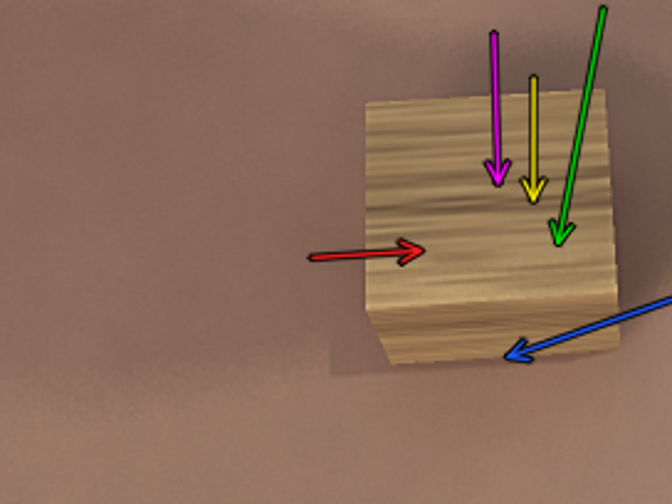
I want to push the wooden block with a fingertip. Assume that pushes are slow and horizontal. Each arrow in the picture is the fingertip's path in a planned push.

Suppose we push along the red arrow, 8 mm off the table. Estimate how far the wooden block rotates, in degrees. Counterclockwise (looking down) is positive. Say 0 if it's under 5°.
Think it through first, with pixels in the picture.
The push goes from (311, 257) to (420, 250).
In the picture, it goes mostly right.
The center of mass is at (495, 229). Projected to the push's height, it's at (500, 247).
The push's line passes through the center of mass.
Pushing right, through the center of mass, slides it with almost no turn.
Answer: 0
